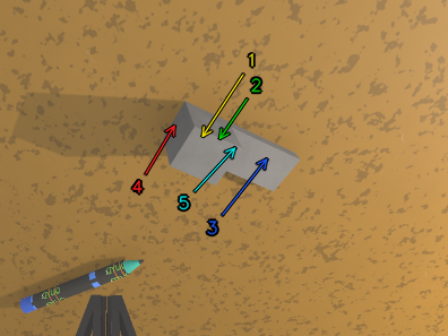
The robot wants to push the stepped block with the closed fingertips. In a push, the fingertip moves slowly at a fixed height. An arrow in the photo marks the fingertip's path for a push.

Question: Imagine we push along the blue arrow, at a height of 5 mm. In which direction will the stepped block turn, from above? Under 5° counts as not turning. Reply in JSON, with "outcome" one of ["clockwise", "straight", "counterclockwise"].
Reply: {"outcome": "counterclockwise"}
